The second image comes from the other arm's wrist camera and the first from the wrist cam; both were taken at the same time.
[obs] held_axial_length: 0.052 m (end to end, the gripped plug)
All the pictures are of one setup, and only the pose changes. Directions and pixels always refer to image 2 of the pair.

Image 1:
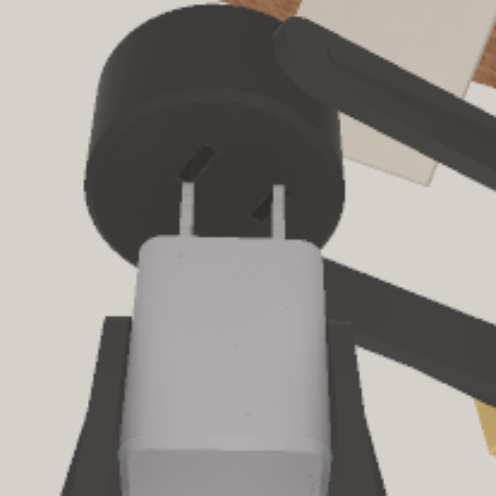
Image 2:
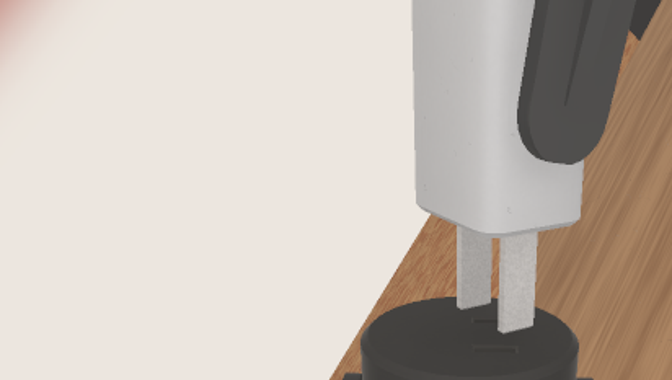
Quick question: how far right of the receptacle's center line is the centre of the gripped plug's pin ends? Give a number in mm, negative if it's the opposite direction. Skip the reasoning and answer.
-0.1
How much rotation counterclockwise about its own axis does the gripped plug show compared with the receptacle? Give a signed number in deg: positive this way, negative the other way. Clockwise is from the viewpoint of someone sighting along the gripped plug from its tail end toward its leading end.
33
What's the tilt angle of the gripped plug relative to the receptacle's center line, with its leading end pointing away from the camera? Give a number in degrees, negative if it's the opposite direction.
0
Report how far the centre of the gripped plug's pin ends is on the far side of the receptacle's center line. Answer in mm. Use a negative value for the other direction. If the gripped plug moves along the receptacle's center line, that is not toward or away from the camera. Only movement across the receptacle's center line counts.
0.0
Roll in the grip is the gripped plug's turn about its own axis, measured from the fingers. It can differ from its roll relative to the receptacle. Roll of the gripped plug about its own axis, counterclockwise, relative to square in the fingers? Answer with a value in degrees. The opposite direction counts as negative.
0
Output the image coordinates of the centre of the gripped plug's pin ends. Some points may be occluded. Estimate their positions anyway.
(494, 317)
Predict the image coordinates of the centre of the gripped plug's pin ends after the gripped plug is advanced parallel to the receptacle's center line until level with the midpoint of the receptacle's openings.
(493, 333)

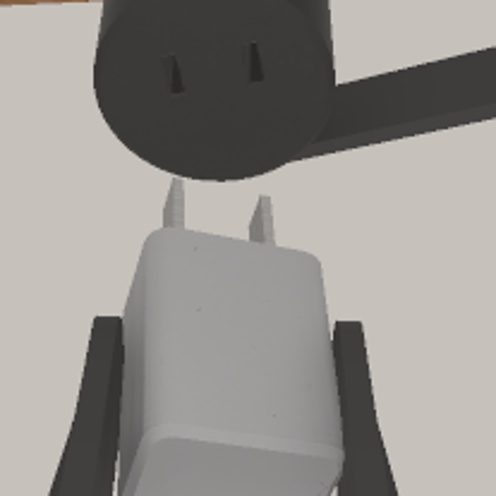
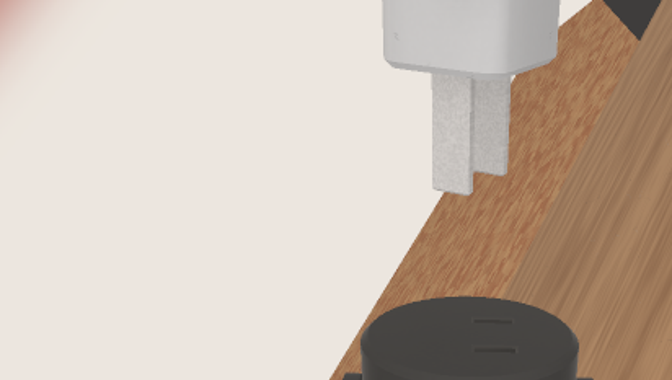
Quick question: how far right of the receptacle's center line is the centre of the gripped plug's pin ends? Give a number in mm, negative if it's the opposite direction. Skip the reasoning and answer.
-4.5
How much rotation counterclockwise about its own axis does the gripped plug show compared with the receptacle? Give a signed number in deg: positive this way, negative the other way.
-27
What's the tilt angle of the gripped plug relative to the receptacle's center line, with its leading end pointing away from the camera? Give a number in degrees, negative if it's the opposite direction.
3
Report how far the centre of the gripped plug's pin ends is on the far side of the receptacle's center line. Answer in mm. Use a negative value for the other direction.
-0.3
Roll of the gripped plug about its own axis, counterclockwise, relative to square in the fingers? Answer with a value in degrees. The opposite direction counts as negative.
-14
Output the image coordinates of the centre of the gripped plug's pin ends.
(470, 182)
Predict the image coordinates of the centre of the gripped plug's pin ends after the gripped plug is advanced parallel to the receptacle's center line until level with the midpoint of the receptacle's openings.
(468, 333)
